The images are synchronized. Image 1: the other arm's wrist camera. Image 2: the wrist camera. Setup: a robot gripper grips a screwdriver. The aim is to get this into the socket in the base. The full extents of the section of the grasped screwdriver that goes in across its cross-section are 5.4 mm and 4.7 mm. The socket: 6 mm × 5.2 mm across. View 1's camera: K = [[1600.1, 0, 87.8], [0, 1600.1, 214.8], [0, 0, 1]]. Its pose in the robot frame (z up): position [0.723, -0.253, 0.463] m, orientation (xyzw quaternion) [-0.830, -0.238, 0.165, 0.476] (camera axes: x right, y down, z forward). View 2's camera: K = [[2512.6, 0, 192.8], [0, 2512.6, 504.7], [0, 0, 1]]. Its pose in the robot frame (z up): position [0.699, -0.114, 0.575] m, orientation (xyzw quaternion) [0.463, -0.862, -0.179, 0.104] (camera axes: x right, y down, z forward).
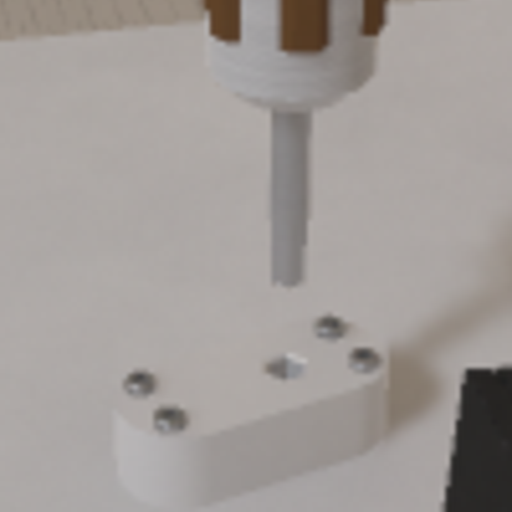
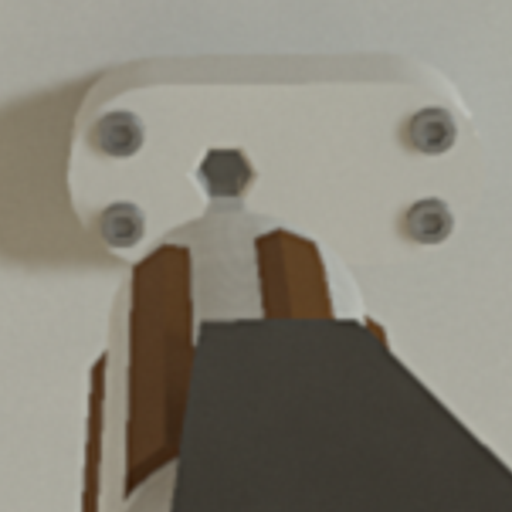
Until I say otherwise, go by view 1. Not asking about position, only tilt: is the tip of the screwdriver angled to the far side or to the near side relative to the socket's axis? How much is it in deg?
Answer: 0 degrees
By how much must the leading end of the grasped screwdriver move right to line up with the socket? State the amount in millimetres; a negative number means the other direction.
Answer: 0
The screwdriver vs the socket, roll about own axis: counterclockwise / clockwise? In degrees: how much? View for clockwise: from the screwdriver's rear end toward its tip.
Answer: 0 degrees
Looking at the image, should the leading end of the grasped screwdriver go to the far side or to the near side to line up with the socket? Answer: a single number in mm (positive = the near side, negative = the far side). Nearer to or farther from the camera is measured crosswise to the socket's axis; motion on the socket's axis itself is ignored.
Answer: 0
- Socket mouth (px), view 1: x=286, y=366
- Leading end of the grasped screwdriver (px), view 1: x=288, y=279
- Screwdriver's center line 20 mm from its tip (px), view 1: x=290, y=153
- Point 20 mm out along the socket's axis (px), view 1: x=288, y=248
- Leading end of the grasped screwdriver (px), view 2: x=227, y=218
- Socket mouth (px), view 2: x=223, y=175
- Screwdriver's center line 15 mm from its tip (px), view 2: x=231, y=268
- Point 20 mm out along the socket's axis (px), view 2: x=228, y=235
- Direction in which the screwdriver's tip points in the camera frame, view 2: [-0.01, -0.40, 0.91]
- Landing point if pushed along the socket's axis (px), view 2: x=223, y=174
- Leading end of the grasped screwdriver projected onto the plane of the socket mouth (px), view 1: x=286, y=366
